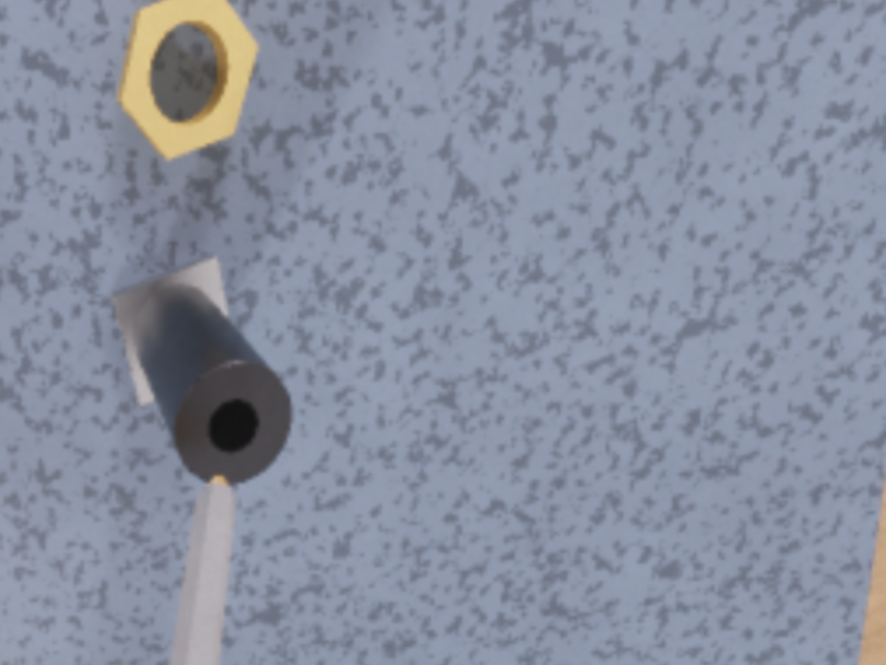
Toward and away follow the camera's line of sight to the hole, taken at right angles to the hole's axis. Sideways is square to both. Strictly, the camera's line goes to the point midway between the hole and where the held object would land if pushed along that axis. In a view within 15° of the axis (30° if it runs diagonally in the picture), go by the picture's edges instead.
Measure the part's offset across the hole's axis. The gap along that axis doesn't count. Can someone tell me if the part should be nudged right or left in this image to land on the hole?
It should be nudged right.
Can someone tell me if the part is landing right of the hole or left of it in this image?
It's landing left of it.
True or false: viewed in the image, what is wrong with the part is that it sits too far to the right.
False
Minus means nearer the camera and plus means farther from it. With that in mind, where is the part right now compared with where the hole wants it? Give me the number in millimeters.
+2.3 mm
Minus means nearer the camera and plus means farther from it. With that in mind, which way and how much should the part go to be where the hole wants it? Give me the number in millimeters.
-2.3 mm
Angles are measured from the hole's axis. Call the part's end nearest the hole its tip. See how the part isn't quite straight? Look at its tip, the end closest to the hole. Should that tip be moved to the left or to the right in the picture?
Left
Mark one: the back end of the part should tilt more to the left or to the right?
right
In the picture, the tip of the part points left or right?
right
